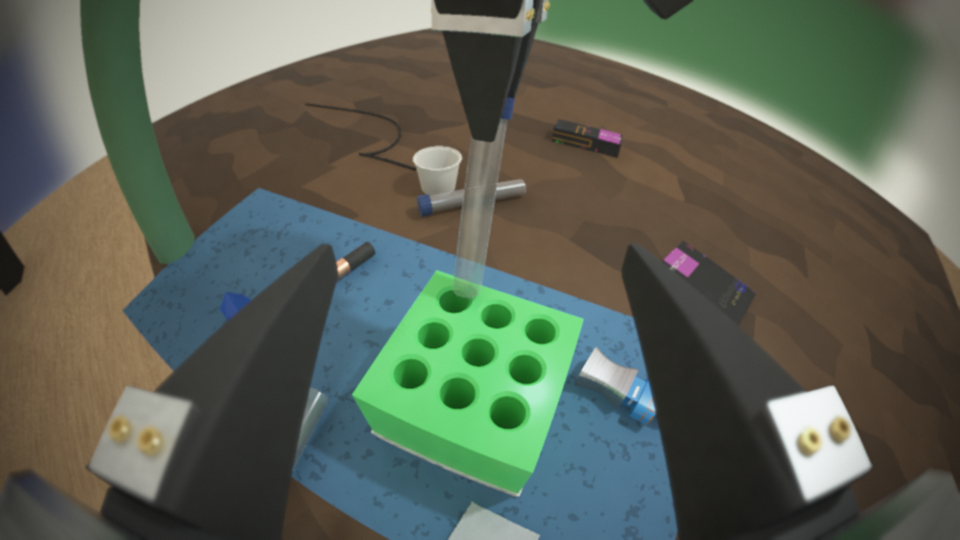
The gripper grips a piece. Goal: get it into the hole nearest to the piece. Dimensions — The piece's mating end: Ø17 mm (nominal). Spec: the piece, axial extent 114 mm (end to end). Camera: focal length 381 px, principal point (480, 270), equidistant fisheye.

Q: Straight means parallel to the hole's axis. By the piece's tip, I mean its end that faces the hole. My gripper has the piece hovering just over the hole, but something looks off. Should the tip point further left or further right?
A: Further right.

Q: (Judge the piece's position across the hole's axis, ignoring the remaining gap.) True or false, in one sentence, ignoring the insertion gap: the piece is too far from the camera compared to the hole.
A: True, it is too far from the camera.

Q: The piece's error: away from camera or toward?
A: Away from the camera.

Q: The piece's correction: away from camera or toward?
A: Toward the camera.

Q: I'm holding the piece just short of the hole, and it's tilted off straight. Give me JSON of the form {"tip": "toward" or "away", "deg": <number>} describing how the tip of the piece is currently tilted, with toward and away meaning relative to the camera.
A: {"tip": "toward", "deg": 19}

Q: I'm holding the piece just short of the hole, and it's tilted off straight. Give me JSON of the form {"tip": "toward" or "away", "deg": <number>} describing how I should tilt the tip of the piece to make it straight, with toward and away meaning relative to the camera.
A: {"tip": "away", "deg": 19}

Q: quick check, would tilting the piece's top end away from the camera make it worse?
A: yes

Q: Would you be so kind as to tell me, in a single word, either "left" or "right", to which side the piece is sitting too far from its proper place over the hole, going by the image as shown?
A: right
